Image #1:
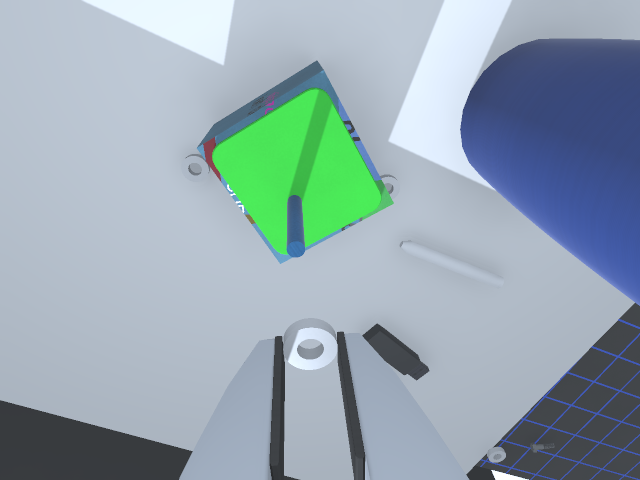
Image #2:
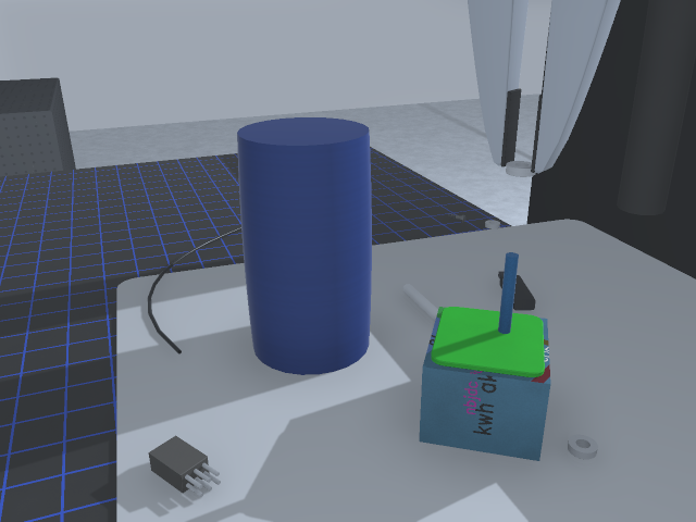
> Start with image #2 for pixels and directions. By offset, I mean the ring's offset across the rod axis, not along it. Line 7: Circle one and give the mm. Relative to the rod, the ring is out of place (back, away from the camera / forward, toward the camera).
Back, away from the camera, 6 mm
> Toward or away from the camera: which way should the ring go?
Toward the camera
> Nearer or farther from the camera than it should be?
farther
